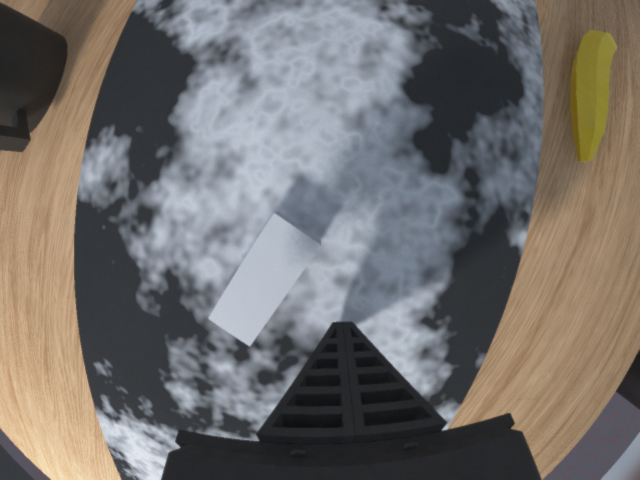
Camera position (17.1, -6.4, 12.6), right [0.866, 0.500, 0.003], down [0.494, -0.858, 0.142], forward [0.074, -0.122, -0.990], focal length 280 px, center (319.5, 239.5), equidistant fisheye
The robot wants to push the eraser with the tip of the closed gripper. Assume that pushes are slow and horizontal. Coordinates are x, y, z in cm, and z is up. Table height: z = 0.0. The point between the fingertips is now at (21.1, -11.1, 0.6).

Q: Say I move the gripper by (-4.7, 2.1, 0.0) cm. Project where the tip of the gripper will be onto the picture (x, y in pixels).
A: (274, 243)

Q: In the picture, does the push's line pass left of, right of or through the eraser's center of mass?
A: Right of it

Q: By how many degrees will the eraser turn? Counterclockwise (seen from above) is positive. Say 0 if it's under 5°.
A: 35
